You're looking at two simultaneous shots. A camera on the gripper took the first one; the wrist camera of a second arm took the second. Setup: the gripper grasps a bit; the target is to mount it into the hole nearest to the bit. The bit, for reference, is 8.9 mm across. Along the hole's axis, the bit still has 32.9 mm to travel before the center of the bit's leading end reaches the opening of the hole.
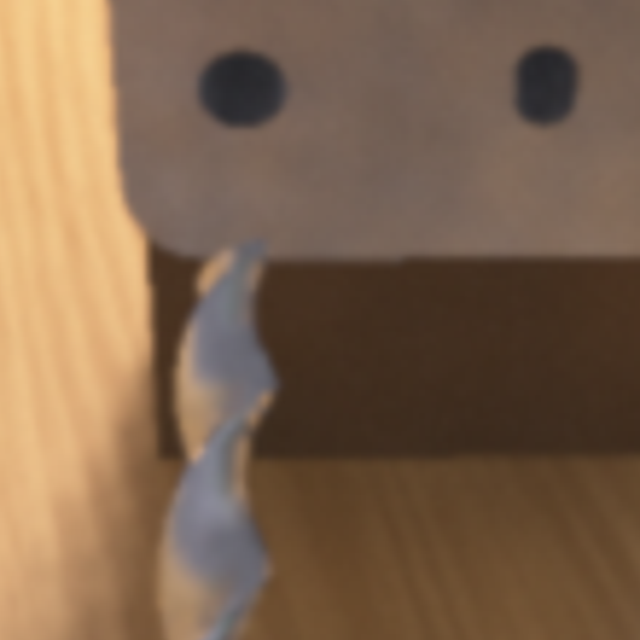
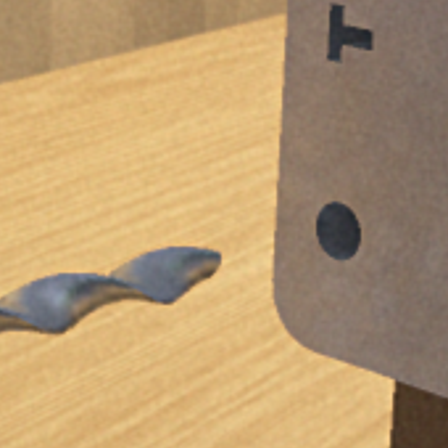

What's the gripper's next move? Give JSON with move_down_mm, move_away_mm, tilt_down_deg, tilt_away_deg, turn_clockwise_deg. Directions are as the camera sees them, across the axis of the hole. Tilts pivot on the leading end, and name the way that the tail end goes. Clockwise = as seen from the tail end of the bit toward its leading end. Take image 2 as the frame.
{"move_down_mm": -0.1, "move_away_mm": 0.3, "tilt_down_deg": 0, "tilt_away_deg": 0, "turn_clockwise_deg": 0}
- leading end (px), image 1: [234, 267]
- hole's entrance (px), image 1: [242, 89]
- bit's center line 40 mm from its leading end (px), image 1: [215, 573]
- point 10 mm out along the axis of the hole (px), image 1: [239, 138]
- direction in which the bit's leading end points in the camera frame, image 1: [0.01, -0.43, 0.90]
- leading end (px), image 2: [204, 266]
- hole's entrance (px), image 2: [338, 231]
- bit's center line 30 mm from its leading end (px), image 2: [61, 303]
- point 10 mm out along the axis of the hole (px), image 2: [299, 241]
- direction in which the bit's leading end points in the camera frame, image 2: [0.62, -0.16, 0.76]
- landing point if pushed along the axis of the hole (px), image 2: [339, 231]
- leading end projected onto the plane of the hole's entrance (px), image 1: [245, 89]
